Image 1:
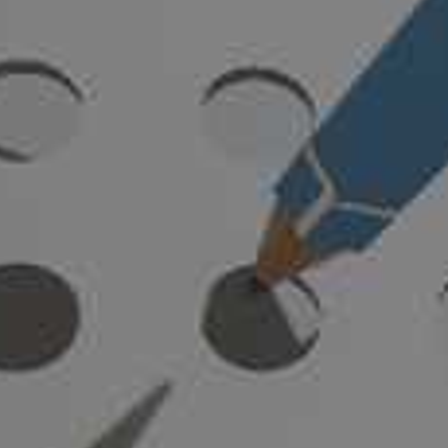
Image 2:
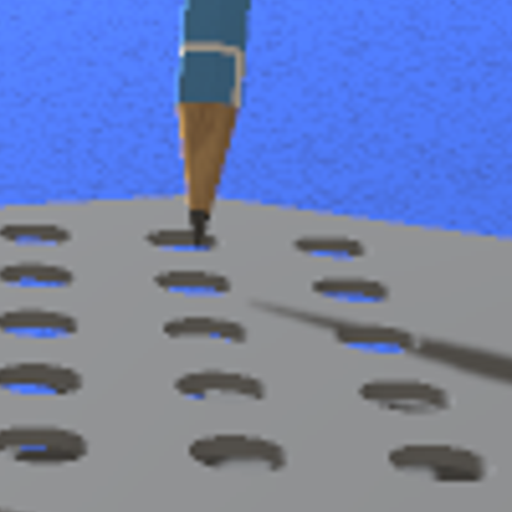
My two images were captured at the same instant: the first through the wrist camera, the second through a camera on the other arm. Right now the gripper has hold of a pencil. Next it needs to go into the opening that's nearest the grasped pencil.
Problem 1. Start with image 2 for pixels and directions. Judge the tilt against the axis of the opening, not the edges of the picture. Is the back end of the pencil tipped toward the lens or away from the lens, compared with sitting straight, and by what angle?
Away from the lens, 21.2°
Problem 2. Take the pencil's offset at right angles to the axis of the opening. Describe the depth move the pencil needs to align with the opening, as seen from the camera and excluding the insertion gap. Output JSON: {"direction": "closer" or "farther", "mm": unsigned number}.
{"direction": "farther", "mm": 0.7}
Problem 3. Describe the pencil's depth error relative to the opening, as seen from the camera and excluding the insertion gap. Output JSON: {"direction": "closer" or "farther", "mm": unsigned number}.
{"direction": "closer", "mm": 0.7}
